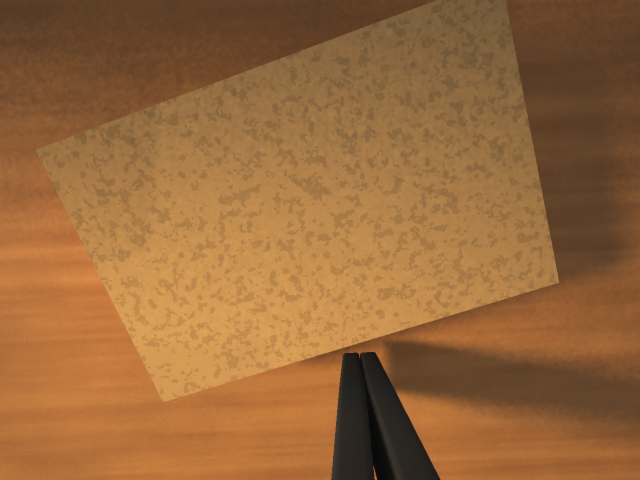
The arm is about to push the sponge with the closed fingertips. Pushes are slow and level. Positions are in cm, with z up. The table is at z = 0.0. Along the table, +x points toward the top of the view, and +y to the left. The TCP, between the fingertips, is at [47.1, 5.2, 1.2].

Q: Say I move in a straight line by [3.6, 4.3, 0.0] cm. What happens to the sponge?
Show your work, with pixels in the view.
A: The push goes from [360, 379] to [222, 274].
In the view, it goes mostly left.
The center of mass is at [310, 210].
The push's line passes below the center of mass.
Pushing left, below the center of mass, turns it clockwise.
Answer: It slides, and turns clockwise by about 30° (seen from above).

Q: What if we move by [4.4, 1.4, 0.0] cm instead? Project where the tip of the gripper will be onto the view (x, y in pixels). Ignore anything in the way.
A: [317, 247]

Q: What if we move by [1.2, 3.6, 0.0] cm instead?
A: [248, 346]

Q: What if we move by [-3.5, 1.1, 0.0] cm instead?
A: [327, 467]

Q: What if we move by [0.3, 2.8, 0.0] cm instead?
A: [273, 371]
